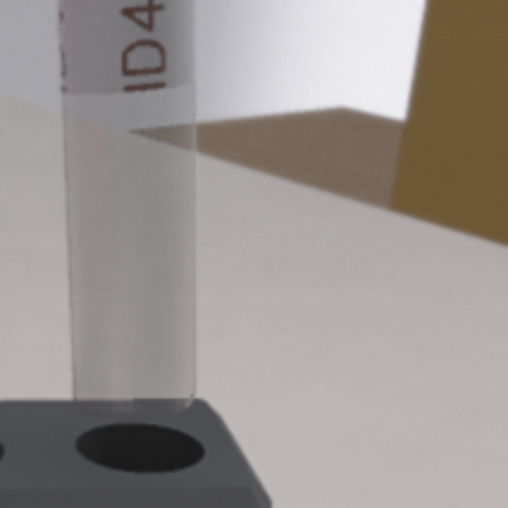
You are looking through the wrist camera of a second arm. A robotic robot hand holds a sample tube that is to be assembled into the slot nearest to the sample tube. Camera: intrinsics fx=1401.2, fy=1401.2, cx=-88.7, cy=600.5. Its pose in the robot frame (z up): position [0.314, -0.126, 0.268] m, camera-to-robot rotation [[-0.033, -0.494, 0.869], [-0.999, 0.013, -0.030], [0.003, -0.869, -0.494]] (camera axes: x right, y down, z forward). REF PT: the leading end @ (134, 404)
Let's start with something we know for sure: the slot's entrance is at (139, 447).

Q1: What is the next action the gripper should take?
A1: Swing the sample tube's back end 6° right and 4° closer to the camera, pivoting on its leading end. Shift the sample tube 0.9 mm right and 1.7 mm closer to the camera. Then push it straight in.

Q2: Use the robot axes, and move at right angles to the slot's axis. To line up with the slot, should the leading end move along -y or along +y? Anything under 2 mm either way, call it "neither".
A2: neither

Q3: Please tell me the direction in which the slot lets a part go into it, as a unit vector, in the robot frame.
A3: [-0.01, 0.00, -1.00]

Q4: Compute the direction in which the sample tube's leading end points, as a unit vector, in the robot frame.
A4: [-0.10, -0.08, -0.99]

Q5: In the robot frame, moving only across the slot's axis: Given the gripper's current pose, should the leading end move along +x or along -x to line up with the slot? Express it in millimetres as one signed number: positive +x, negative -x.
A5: -1.8

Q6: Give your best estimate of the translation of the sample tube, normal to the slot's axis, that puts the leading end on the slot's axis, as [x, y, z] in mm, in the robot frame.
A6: [-1.8, -0.5, 0.0]
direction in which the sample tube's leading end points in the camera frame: [0.08, 0.91, 0.41]
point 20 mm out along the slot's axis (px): (157, 252)
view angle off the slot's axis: 67°
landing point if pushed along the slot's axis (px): (131, 440)
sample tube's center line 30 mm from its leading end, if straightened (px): (161, 95)
